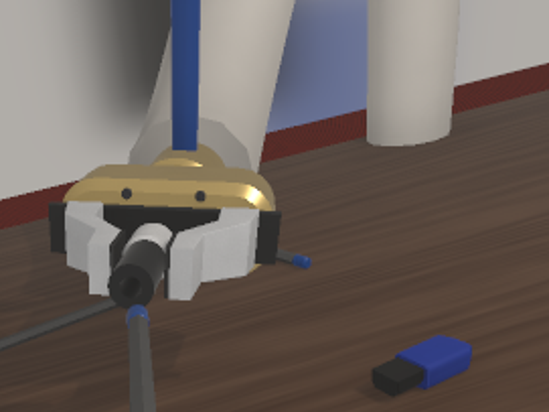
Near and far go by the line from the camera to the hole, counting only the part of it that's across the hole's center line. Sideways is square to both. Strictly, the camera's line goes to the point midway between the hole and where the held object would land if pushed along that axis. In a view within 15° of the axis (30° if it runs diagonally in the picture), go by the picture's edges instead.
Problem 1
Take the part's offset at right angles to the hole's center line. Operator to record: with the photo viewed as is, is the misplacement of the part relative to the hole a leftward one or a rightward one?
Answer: Rightward
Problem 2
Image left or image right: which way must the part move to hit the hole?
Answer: Image left
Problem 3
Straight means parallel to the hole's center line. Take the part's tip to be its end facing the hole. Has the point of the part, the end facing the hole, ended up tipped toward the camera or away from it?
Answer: Away from it
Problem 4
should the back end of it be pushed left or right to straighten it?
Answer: left
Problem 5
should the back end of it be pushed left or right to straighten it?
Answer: left
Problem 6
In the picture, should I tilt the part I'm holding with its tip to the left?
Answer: No
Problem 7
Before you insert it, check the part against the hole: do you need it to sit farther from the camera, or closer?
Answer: Closer
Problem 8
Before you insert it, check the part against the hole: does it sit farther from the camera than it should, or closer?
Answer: Farther
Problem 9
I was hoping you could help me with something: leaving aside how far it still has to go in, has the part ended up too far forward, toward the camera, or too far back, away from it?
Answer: back
